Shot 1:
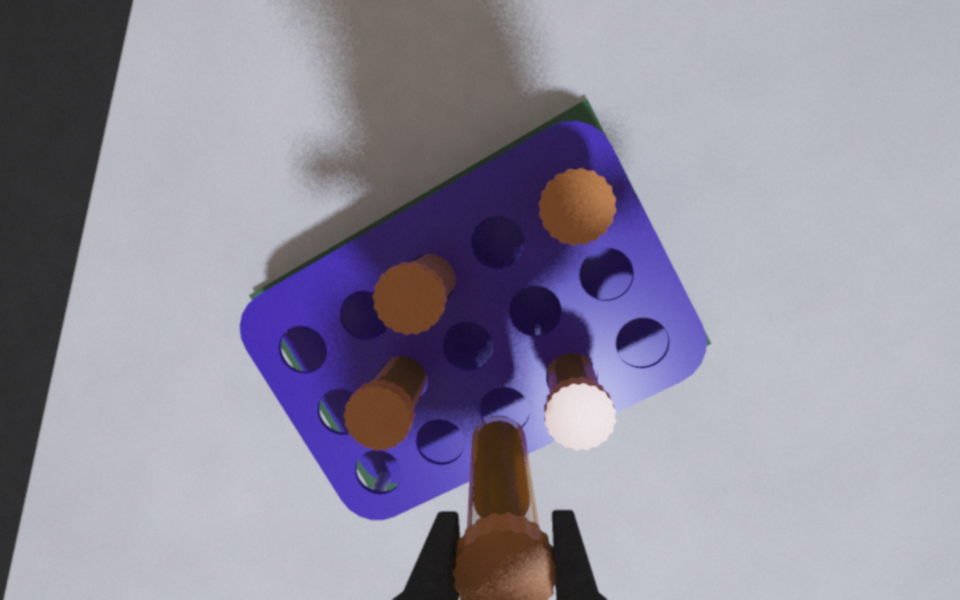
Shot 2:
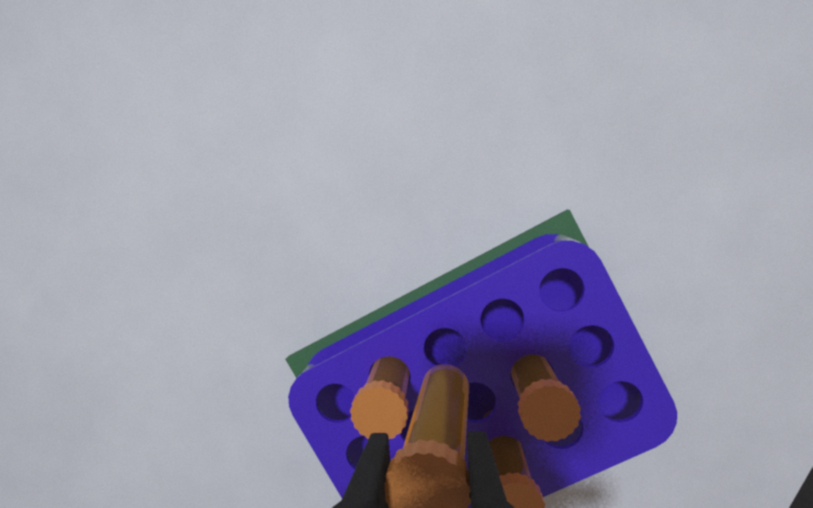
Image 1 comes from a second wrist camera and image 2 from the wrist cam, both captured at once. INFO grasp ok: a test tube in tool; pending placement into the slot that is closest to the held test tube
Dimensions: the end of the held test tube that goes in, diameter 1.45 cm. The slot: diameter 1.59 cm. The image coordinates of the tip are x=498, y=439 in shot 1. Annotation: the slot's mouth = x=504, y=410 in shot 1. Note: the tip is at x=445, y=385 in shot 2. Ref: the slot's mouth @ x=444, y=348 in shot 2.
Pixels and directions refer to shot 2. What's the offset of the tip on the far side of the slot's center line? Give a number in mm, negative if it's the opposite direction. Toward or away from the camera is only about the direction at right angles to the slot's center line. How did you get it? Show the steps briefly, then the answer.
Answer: Shot 2: tip at x=445, y=385, slot at x=444, y=348
Shot 1: tip at x=498, y=439, slot at x=504, y=410
Let g be the gap along the axis, d the offset away from shot 2's camera, and s the offset to the right in shot 2
s ≈ 0.2 mm
In shot 2 it looks 11.3 mm out along the axis: 0.33 g + 0.95 d = 11.3
In shot 1 it looks 7.7 mm out along the axis: 0.38 g - 0.92 d + 0.12 s = 7.7
Solving: g = 26.6 mm, d = 2.6 mm
Answer: 2.6
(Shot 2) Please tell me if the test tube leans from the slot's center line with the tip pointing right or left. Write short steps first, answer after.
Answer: Tip at x=445, y=385
50 mm back along its center line: x=428, y=479
If it were straight, that would be at x=446, y=480
The difference has a component of 17.9 px left
At about 4.68 px/mm, that's 17.9 / 4.68 = 3.8 mm
Its back end leans asin(3.8 / 50) = 4° that way, so its tip points right
Answer: Right
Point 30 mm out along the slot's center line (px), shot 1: x=498, y=454
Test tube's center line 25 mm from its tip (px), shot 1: x=501, y=487
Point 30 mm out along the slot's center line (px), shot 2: x=445, y=380
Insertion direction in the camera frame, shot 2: [0.08, -0.14, 0.99]
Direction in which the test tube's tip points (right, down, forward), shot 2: [0.15, -0.14, 0.98]
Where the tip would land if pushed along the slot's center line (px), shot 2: x=445, y=355
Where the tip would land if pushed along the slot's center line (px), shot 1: x=503, y=402
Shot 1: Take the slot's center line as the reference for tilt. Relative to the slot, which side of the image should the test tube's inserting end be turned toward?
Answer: Right
